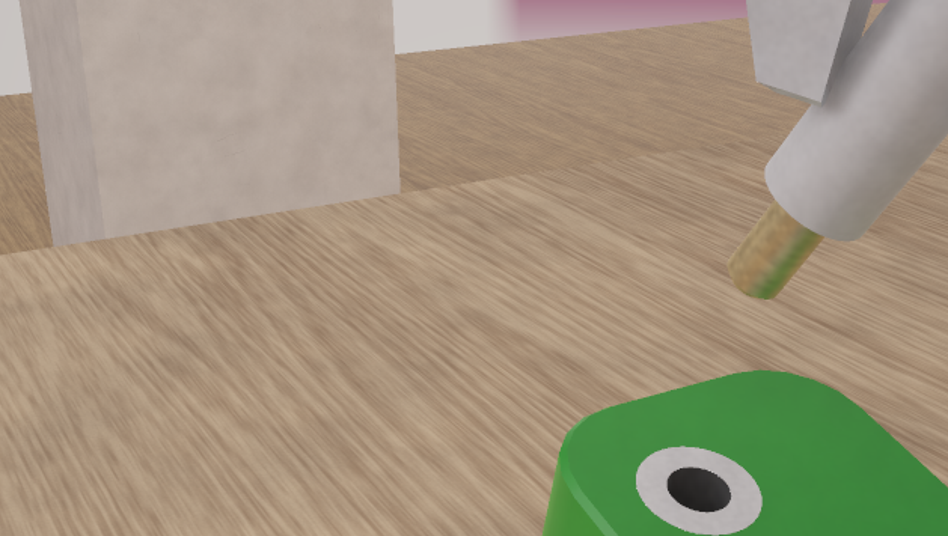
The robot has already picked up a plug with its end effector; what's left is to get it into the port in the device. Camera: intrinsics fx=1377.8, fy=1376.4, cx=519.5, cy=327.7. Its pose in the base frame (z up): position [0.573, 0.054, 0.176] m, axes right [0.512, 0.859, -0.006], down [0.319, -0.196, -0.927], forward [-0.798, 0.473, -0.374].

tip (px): x=748, y=282
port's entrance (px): x=698, y=489
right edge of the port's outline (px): x=730, y=499
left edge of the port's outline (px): x=667, y=480
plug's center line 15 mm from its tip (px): x=842, y=164
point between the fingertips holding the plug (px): x=916, y=115
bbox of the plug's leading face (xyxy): [730, 267, 766, 298]
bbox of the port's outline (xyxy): [666, 467, 731, 512]
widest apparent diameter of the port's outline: 66 px
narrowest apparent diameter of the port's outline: 42 px
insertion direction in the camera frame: [-0.14, 0.80, 0.58]
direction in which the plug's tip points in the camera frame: [-0.42, 0.65, 0.63]
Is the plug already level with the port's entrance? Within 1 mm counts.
no
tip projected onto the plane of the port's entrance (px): x=704, y=436
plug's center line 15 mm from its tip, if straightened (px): x=789, y=138
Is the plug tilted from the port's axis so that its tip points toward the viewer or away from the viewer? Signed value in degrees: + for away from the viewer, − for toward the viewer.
3
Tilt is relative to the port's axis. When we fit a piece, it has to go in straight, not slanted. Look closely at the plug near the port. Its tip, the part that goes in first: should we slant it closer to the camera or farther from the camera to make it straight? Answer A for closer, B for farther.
A
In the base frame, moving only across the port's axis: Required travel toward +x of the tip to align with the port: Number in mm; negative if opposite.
5.9
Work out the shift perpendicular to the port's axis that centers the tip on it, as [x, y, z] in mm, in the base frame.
[5.9, -5.2, -1.7]
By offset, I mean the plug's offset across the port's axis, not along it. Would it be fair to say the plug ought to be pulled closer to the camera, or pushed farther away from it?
pulled
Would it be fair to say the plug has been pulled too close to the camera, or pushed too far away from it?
pushed
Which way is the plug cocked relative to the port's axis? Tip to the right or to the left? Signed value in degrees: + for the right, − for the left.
-19
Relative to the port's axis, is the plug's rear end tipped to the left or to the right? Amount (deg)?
19° right
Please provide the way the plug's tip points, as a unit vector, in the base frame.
[-0.52, -0.19, -0.83]
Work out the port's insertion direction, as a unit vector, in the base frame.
[-0.28, 0.00, -0.96]
